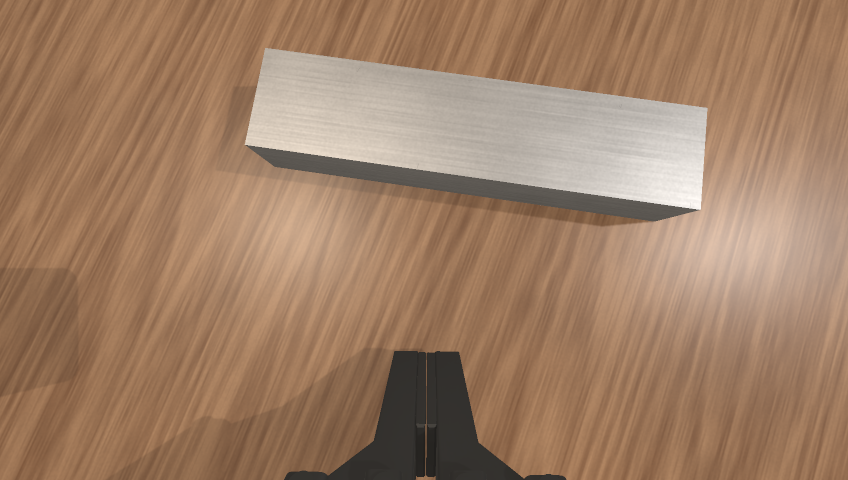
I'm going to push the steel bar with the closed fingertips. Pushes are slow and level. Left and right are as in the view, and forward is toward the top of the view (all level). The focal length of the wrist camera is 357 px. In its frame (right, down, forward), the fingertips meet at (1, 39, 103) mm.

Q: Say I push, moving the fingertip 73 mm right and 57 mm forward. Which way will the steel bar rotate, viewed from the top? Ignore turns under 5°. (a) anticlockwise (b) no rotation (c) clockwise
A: a

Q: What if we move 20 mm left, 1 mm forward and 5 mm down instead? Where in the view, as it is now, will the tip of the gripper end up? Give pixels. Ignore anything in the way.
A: (360, 368)
